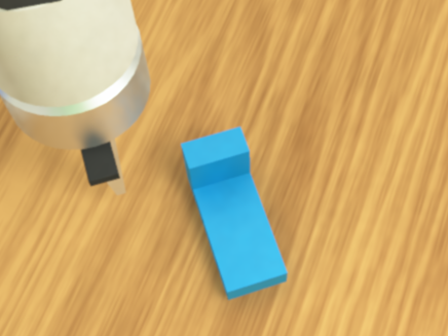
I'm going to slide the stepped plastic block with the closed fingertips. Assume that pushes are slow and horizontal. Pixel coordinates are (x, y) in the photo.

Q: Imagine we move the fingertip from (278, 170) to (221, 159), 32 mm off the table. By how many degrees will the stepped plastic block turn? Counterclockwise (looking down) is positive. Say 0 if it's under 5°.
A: 26
